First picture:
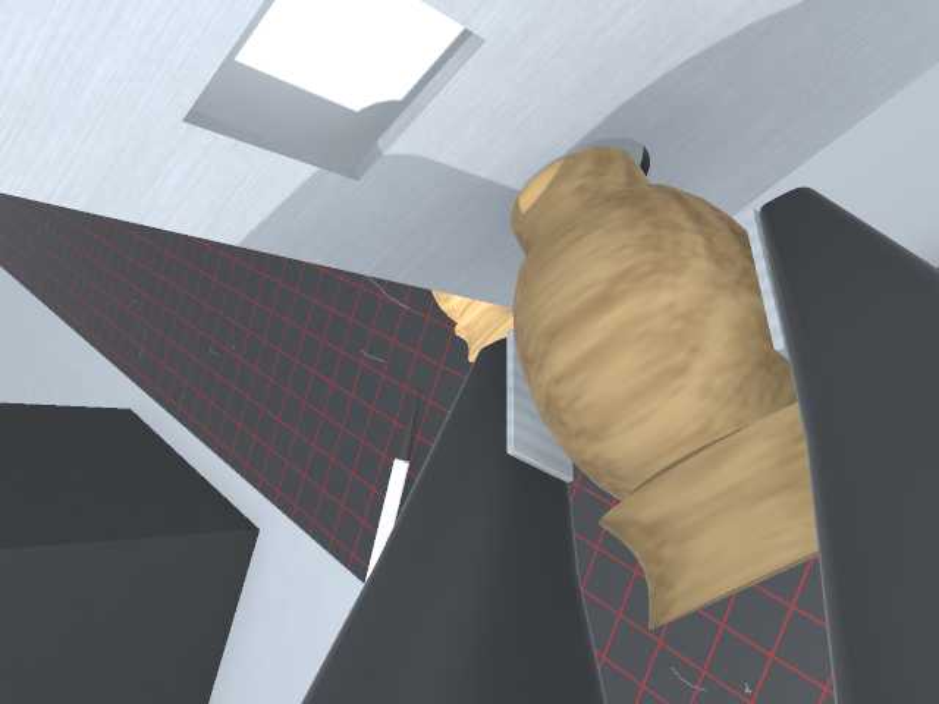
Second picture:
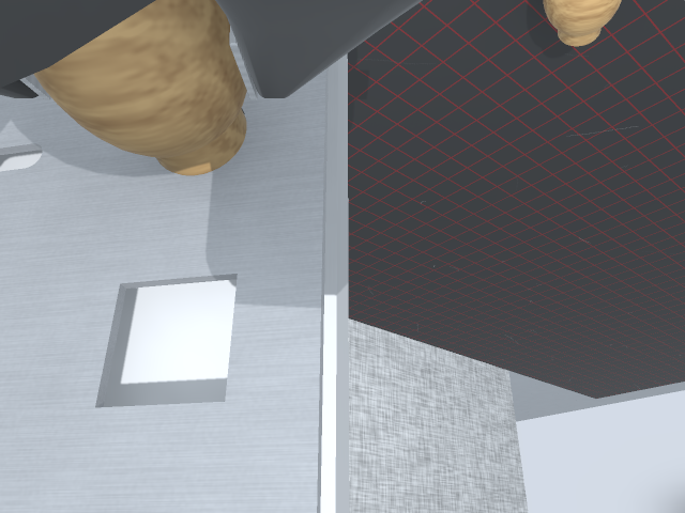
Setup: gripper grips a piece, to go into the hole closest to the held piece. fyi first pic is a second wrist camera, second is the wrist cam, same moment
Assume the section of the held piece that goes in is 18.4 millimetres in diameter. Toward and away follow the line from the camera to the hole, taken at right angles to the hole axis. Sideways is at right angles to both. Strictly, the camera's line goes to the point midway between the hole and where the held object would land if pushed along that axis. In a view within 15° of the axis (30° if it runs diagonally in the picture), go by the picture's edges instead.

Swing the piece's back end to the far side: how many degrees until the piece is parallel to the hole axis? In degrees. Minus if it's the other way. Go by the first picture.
-1

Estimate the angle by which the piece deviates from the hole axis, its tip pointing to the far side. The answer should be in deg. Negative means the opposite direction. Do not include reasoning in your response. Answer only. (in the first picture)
-1

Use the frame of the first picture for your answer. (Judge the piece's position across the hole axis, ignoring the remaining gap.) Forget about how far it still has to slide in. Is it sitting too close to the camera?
Yes

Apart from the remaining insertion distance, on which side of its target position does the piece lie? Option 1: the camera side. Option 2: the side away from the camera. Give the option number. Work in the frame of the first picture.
1

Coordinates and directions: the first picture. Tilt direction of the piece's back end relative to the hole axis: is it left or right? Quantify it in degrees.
Right, 1°

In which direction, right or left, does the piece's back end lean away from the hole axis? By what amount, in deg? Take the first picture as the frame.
Right, 1°

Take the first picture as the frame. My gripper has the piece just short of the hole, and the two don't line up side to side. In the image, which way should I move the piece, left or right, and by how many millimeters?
Right, 1.6 mm

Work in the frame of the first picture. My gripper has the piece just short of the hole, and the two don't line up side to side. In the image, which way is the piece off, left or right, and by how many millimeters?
Left, 1.6 mm

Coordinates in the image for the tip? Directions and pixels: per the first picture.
(572, 194)

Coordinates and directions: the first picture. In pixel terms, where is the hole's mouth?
(584, 190)

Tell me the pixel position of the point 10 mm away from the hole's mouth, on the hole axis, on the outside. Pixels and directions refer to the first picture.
(616, 249)

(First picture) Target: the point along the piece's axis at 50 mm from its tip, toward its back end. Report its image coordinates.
(769, 548)

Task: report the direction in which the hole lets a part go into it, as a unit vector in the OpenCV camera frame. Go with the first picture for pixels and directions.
[-0.35, -0.84, 0.42]

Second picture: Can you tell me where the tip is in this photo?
(202, 138)

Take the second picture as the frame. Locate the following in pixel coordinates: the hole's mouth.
(199, 133)

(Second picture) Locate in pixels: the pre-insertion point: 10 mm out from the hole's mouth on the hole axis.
(176, 97)

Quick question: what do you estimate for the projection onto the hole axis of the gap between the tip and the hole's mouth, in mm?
0.4 mm

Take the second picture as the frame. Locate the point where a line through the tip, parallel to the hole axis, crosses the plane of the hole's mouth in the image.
(203, 140)

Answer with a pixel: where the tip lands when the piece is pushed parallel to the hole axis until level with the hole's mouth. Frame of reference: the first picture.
(570, 191)
